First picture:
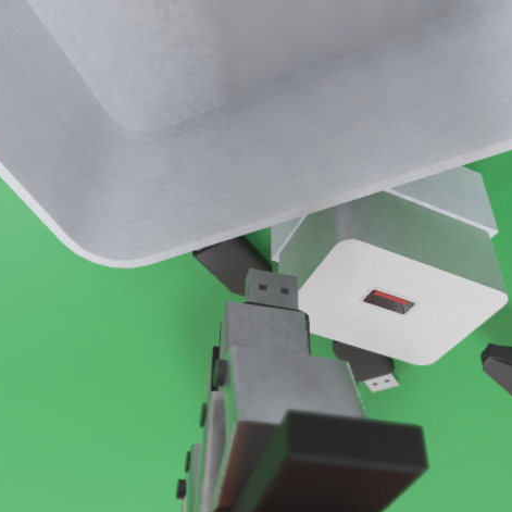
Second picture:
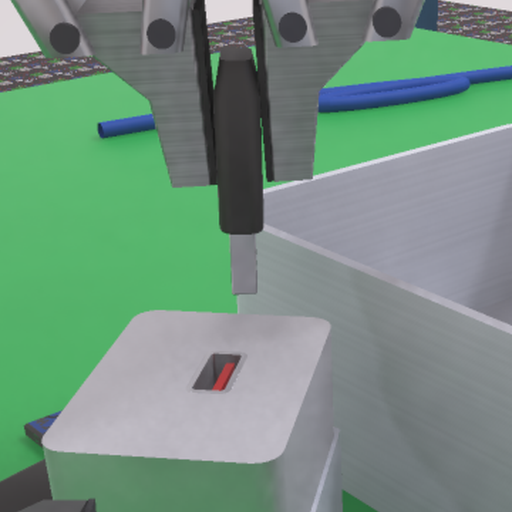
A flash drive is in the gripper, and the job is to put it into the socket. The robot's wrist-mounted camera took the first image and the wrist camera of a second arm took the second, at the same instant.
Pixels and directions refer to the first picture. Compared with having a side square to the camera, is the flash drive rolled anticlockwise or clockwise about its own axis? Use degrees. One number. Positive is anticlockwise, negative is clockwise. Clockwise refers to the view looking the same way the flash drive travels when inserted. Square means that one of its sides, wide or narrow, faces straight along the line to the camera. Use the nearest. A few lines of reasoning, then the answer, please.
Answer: Across its tip, its midline runs from (247, 273) to (295, 282)
Square to the camera, that would run from (246, 277) to (296, 278)
So it's rolled about 13° clockwise
=> -13
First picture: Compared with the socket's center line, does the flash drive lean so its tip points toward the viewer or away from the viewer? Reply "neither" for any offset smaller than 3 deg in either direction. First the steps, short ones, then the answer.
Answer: If it were straight, the flash drive would be seen about 48° from end-on
It's seen about 46° from end-on
Its tail end leans 48 - 46 = 2° toward the viewer, so its tip points away from the viewer
=> neither
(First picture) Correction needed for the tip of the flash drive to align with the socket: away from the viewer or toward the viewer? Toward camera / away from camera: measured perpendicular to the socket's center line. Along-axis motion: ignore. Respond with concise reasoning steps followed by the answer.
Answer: The first picture: tip at (271, 278), socket at (389, 302)
The second picture: tip at (244, 282), socket at (217, 371)
Let g be the gap along the axis, d the offset away from the first picture's camera, and s the offset to the right in the first picture
s ≈ -28.2 mm
In the first picture it looks -9.8 mm out along the axis: 0.78 g + 0.63 d + 0.07 s = -9.8
In the second picture it looks 6.4 mm across the axis (right is positive): -0.96 d + 0.29 s = 6.4
Solving: g = 2.2 mm, d = -15.2 mm
=> away
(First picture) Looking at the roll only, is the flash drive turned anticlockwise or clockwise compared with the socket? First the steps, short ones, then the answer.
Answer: Across its tip, its midline runs from (247, 273) to (295, 282)
Matched to the socket, that would run from (249, 270) to (293, 285)
So it's rolled about 12° anticlockwise
=> anticlockwise
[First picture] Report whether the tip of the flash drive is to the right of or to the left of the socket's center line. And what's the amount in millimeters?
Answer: 28.2 mm left
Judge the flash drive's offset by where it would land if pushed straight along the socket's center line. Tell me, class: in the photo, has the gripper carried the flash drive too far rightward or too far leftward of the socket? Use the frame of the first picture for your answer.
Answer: It has carried it too far leftward.
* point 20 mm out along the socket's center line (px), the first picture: (398, 367)
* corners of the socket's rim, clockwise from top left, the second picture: (211, 353), (242, 355), (223, 391), (191, 389)
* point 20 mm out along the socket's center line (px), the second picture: (207, 253)
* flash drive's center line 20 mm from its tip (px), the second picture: (240, 175)
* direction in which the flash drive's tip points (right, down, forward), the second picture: [-0.02, 0.87, 0.49]
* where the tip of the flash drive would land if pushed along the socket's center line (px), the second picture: (245, 293)
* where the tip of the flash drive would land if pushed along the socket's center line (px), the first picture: (271, 271)
